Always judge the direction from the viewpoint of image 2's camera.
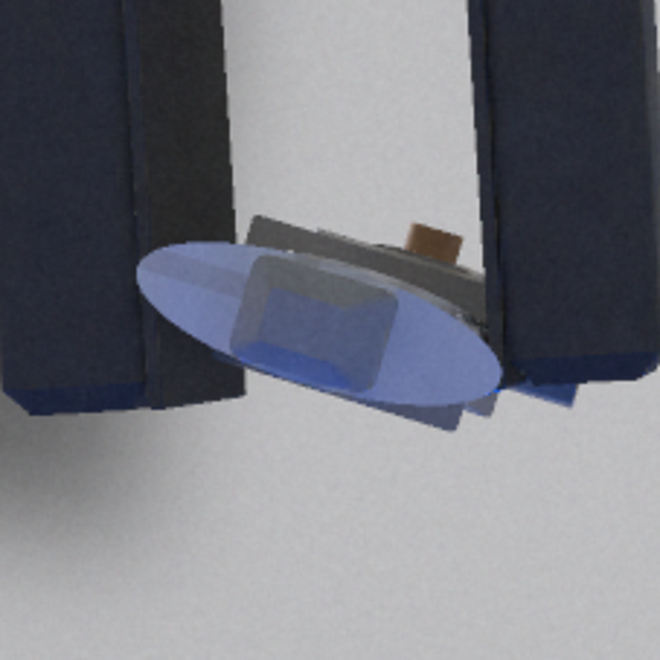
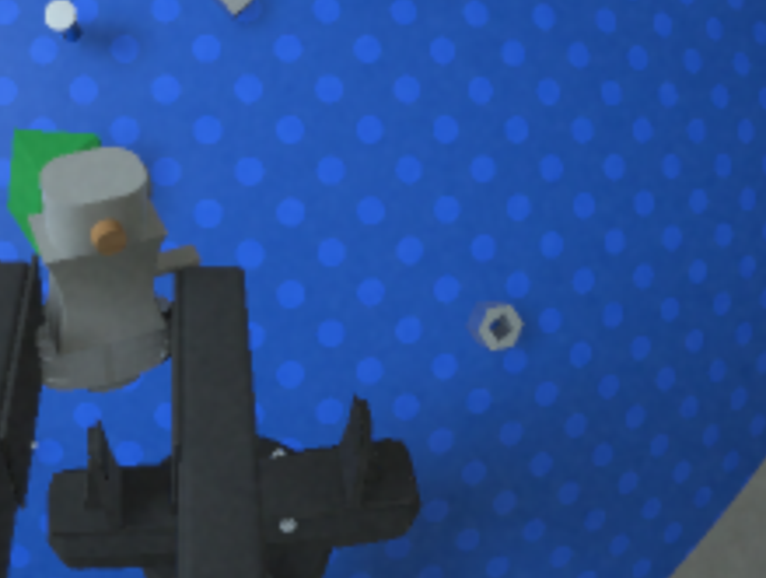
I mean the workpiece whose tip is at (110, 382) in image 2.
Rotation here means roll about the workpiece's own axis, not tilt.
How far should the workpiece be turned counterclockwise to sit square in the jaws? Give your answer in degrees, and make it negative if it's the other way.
-21

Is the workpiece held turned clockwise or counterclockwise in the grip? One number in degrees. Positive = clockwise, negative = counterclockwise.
-21
